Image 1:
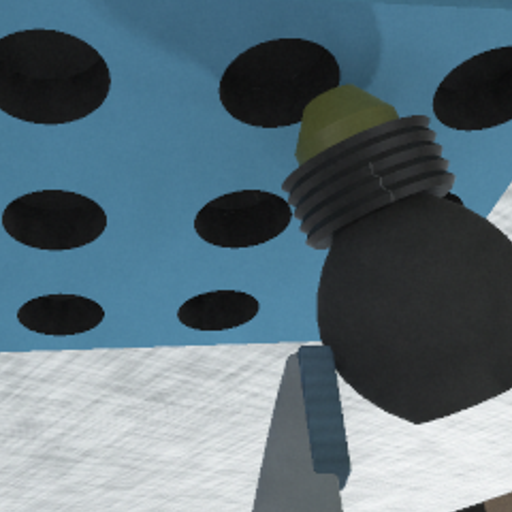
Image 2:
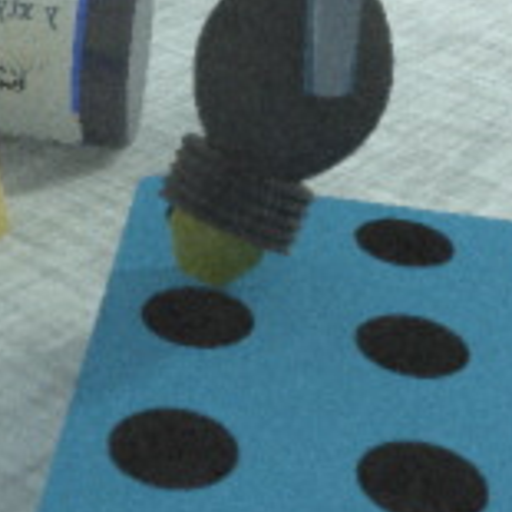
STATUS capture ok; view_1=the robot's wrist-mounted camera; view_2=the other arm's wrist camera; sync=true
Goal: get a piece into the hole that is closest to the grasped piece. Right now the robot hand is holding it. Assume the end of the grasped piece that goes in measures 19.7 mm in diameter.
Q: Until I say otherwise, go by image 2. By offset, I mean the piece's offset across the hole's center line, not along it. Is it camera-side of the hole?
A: No.

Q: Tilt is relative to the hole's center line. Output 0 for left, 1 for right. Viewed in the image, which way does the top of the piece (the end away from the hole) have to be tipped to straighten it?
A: 0

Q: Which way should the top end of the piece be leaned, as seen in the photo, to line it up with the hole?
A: Left

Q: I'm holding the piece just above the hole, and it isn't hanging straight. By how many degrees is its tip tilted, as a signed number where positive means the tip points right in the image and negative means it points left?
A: -18°

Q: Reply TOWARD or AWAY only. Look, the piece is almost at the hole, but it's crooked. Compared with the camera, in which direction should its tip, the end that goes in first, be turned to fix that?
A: AWAY
